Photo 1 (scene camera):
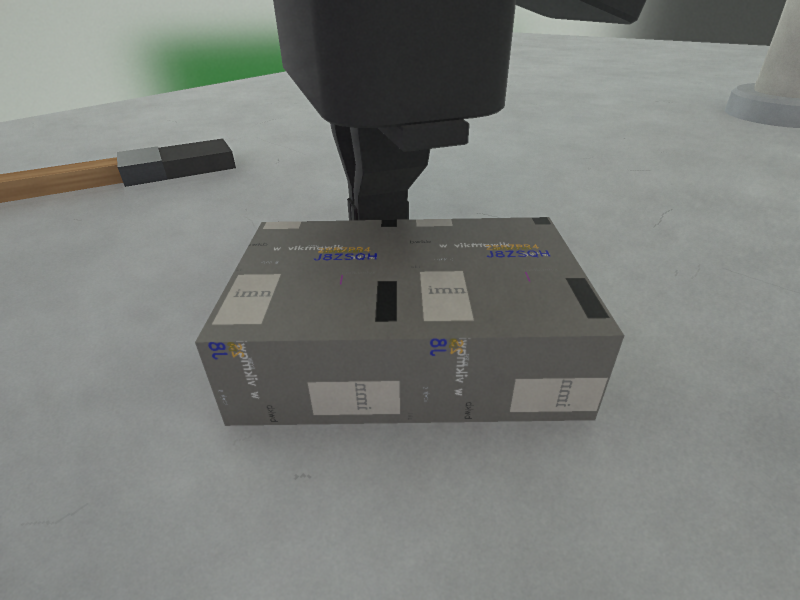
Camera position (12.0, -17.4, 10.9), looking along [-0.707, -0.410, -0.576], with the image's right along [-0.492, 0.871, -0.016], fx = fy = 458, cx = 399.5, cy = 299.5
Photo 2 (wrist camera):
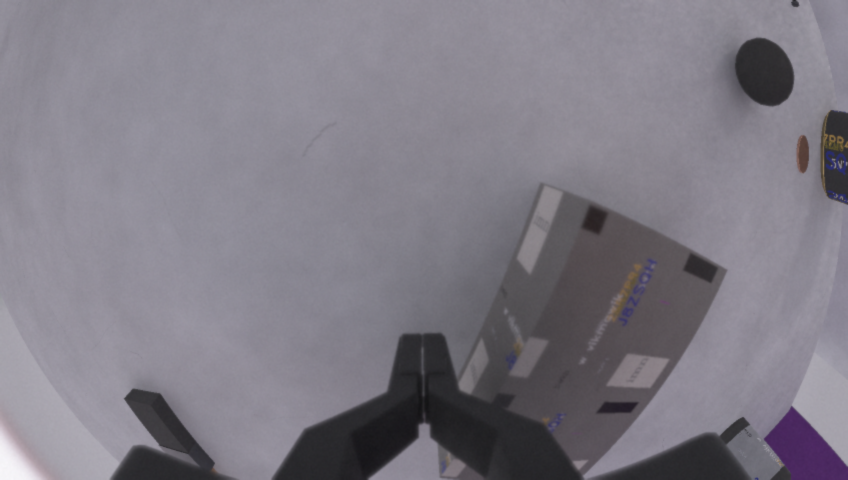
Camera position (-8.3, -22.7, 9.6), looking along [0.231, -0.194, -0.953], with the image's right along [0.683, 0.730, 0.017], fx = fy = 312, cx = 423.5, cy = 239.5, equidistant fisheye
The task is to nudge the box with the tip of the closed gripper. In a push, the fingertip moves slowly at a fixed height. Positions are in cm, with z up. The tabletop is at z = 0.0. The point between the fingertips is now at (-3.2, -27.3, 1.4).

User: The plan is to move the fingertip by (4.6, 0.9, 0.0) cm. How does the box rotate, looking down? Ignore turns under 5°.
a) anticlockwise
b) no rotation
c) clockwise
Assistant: a

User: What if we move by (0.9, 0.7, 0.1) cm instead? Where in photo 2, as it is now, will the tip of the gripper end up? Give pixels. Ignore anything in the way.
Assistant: (456, 365)

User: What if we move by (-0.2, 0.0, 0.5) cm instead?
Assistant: (418, 366)

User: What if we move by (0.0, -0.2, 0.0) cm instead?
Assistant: (419, 363)
